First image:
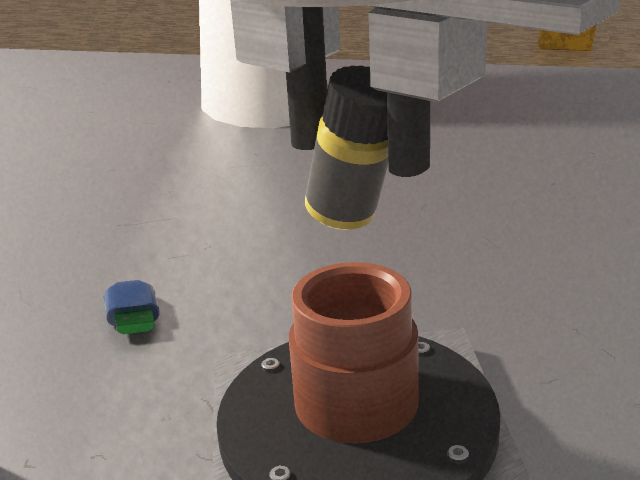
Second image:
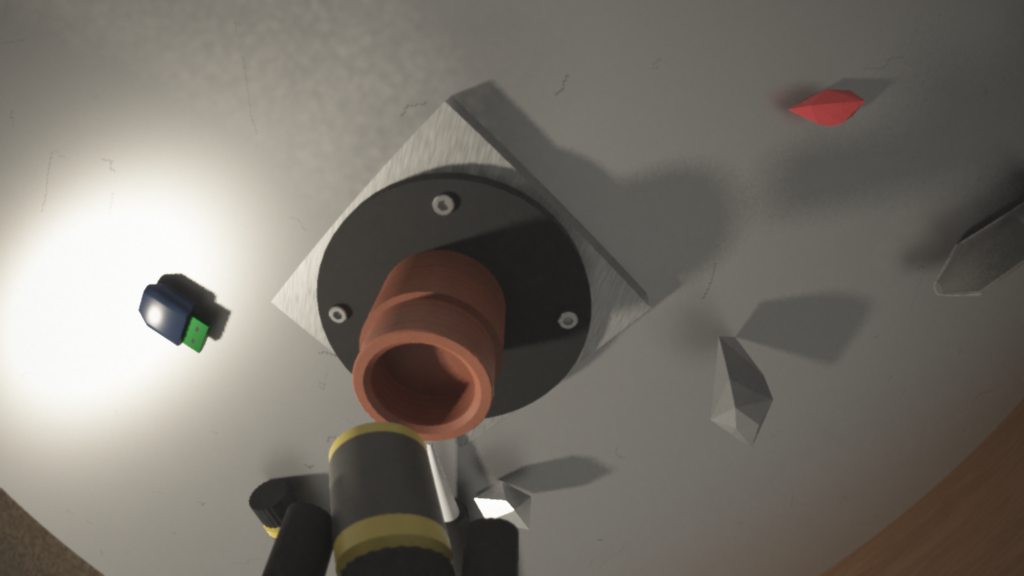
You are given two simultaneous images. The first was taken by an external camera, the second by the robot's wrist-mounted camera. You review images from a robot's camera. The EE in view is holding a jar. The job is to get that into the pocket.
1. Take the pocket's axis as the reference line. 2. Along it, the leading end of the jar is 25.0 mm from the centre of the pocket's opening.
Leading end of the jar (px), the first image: (339, 210)
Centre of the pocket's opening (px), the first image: (351, 291)
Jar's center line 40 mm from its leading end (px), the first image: (364, 96)
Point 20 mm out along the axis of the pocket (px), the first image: (348, 234)
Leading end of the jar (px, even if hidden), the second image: (377, 451)
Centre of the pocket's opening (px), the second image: (421, 390)
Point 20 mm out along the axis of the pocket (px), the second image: (407, 446)
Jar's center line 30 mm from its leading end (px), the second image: (395, 569)
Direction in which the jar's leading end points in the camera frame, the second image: [-0.28, -0.49, 0.83]
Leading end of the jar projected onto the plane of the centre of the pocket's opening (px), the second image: (398, 381)
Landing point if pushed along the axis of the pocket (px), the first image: (342, 282)
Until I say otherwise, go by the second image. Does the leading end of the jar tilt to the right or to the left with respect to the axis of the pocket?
Left
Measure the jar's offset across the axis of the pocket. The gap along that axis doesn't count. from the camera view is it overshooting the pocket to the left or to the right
to the left
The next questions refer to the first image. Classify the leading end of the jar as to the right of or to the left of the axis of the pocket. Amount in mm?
Left, 2.5 mm
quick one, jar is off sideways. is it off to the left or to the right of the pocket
to the left
